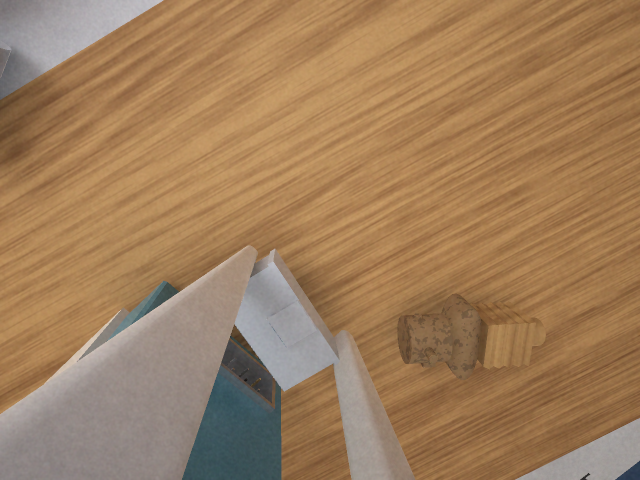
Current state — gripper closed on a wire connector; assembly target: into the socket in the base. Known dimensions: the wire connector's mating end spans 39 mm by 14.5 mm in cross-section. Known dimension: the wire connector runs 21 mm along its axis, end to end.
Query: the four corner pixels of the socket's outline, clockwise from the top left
(192,308), (272,376), (271,403), (181,329)

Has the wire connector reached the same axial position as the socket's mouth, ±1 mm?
No

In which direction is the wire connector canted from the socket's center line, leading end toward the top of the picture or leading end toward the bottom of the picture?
Up

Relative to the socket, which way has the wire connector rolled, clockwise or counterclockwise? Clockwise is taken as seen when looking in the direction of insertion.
Clockwise

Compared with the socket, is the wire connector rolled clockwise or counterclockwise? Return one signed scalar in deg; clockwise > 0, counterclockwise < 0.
3

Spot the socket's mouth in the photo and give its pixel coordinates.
(231,355)

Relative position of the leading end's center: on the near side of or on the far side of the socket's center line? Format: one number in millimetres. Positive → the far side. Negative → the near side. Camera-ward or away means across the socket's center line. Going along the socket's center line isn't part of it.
0.0

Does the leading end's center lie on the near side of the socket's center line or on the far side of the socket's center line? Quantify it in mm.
0.0 mm

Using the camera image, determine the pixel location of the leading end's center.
(252,336)

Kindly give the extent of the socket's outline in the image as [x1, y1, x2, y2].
[181, 308, 272, 403]

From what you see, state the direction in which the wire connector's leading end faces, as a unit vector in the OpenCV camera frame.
[-0.86, 0.51, 0.07]

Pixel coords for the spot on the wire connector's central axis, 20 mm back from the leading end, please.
(303,306)

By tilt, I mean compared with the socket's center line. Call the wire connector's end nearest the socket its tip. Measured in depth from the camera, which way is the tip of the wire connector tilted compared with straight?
Toward the camera

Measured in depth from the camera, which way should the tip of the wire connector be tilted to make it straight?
Away from the camera

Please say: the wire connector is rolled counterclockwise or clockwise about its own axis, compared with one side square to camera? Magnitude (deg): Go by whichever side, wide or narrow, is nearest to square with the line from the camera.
Counterclockwise, 21 degrees

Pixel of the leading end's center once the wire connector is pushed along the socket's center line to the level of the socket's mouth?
(231,355)
